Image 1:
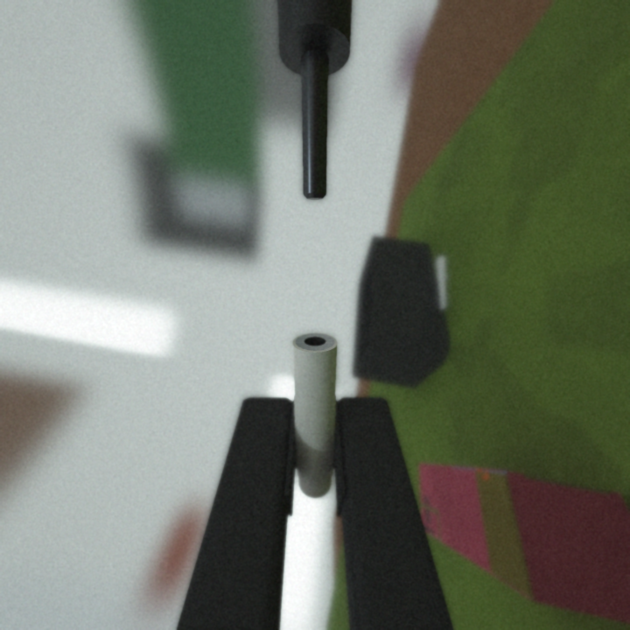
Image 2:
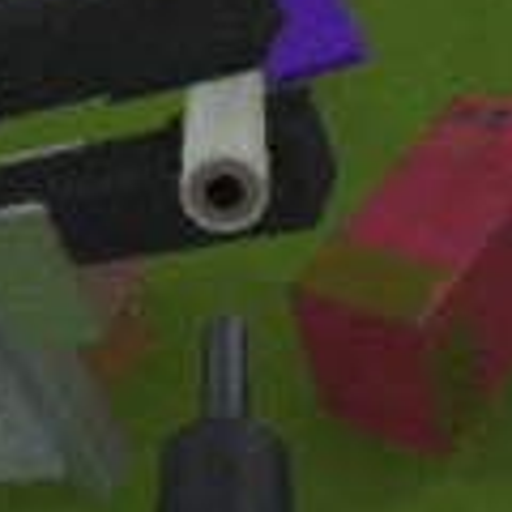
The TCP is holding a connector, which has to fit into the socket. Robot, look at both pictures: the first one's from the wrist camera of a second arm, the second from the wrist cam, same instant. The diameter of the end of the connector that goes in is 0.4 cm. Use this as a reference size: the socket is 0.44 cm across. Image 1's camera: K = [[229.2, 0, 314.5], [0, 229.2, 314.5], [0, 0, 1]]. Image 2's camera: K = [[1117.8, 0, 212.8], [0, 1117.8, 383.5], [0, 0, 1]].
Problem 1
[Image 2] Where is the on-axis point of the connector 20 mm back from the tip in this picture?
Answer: (224, 484)
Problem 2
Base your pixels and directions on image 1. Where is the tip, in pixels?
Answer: (314, 199)
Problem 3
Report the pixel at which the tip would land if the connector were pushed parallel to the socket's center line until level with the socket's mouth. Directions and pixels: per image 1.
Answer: (314, 341)
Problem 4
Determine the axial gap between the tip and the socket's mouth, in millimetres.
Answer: 25.7 mm
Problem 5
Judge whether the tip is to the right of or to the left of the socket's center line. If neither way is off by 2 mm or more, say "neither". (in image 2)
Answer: neither
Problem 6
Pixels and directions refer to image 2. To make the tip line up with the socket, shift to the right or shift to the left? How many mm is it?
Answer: Left, 0.1 mm
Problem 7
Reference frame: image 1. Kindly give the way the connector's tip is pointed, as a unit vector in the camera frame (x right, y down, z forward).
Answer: [0.00, 0.94, 0.33]
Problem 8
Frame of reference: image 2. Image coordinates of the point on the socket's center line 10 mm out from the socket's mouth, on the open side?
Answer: (224, 240)
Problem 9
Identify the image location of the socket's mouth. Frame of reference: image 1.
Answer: (315, 341)
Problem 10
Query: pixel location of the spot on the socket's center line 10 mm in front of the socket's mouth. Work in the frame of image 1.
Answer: (315, 292)
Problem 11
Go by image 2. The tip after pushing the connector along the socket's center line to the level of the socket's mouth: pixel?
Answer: (225, 192)
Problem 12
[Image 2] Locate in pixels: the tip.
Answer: (224, 330)
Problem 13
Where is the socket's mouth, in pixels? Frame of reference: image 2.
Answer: (224, 192)
